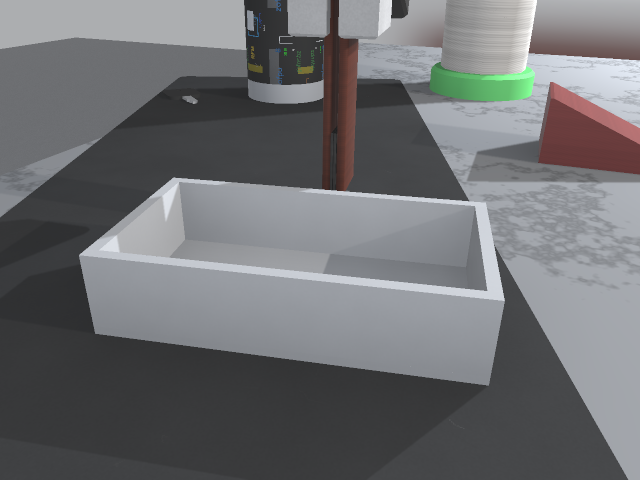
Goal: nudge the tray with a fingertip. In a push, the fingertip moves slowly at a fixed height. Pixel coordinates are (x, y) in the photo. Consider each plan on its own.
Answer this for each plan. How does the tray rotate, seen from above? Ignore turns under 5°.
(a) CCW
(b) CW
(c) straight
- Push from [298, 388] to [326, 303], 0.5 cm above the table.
a
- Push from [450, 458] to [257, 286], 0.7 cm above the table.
b
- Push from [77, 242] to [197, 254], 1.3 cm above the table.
c
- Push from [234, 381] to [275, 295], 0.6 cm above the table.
b
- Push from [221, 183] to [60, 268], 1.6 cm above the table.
a
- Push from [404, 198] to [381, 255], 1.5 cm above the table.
b
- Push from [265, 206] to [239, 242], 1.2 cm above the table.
a
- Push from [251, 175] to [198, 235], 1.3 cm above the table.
a
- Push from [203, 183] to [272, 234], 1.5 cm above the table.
a
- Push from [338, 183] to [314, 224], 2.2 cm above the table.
c
